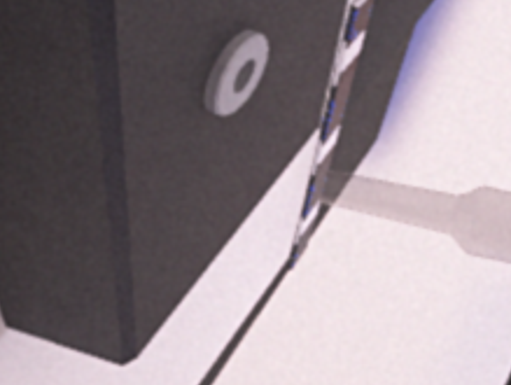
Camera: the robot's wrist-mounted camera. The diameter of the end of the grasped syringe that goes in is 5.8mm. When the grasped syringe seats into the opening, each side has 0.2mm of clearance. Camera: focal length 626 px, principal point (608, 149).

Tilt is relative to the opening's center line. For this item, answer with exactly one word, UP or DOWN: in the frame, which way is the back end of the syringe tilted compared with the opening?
UP
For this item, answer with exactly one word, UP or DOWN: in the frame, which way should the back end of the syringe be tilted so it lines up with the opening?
DOWN
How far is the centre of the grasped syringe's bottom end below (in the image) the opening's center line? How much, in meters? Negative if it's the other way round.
0.0102
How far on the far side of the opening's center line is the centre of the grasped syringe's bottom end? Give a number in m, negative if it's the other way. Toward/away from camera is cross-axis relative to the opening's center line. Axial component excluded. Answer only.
-0.0157
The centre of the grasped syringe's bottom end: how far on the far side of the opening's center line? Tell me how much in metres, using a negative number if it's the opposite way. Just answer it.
-0.0157
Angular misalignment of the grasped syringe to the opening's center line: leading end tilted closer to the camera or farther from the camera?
Farther
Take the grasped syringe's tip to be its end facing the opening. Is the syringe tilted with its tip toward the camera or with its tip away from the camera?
It's tilted 7.1° with its tip away from the camera.
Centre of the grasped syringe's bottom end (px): (324, 186)
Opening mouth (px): (244, 76)
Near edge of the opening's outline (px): (238, 72)
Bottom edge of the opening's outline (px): (234, 93)
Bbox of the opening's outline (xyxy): [232, 58, 255, 93]
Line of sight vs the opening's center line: 71.6°
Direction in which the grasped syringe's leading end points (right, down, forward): [-0.97, -0.23, -0.11]
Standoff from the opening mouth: 0.0211 m
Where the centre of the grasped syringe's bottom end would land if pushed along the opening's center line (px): (170, 121)
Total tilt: 12.7°
